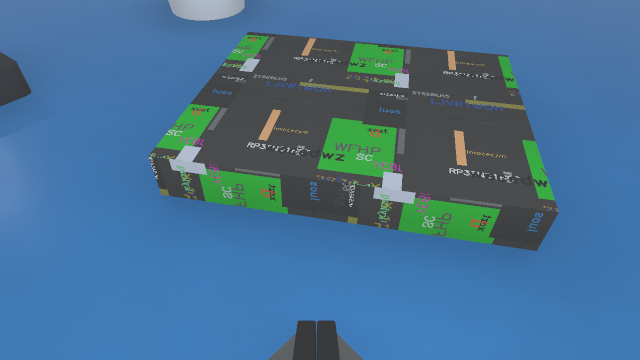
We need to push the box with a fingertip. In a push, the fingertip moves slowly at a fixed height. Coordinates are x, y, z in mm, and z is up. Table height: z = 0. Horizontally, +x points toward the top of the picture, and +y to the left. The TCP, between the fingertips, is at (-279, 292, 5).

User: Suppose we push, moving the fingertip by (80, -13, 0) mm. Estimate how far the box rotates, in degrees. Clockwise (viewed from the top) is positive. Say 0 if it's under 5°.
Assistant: 0
